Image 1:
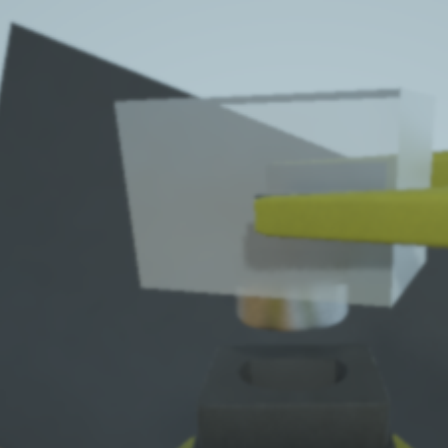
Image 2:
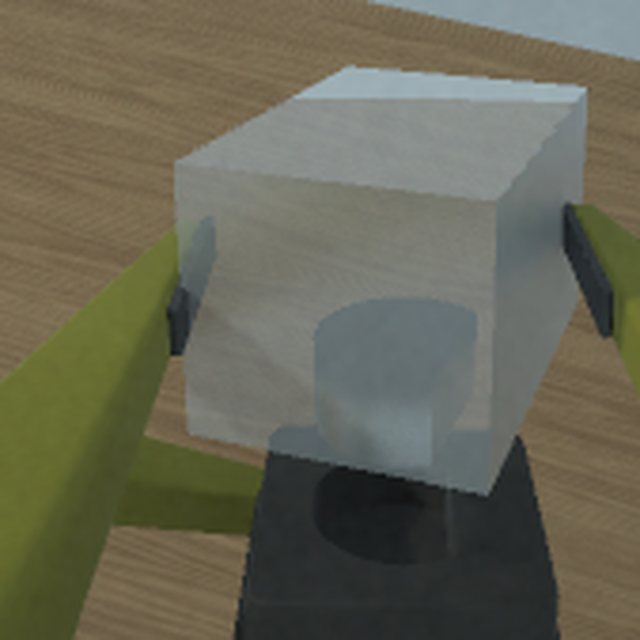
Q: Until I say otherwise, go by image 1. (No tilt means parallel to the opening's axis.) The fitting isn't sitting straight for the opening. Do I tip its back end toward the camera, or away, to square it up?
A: Away

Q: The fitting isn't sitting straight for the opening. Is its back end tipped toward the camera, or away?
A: Toward
